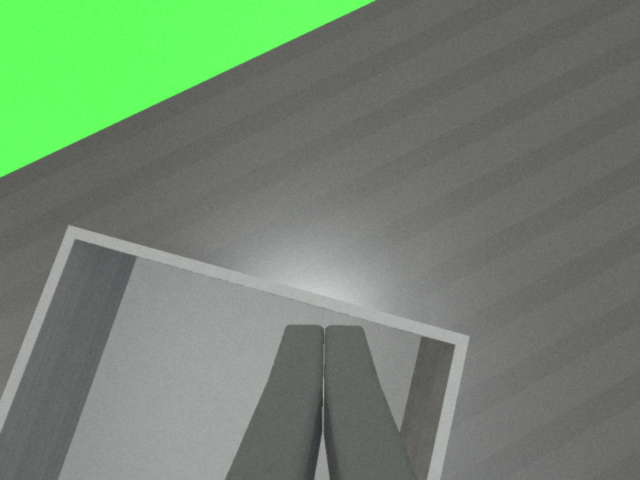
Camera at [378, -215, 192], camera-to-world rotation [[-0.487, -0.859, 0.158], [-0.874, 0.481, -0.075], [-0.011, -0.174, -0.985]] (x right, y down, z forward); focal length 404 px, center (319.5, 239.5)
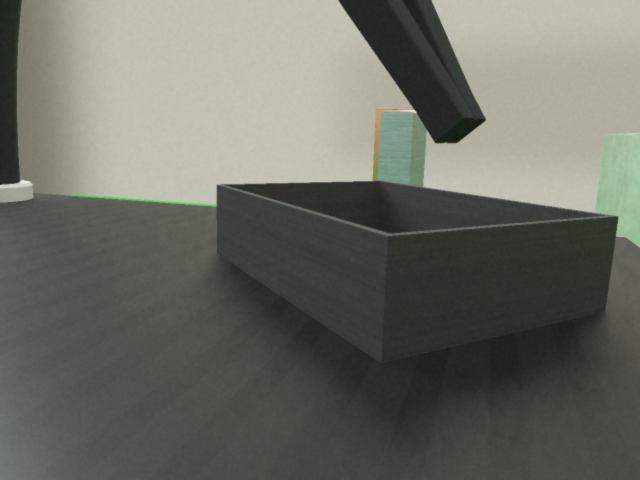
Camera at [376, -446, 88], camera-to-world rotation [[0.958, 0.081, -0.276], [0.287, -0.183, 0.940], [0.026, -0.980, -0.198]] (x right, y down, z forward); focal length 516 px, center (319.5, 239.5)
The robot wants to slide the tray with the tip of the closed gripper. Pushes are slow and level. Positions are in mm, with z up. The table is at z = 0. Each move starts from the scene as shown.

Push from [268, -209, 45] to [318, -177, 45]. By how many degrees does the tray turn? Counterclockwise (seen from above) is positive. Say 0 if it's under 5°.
14

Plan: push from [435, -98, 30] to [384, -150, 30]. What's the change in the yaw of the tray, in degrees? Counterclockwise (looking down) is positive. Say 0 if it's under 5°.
-20
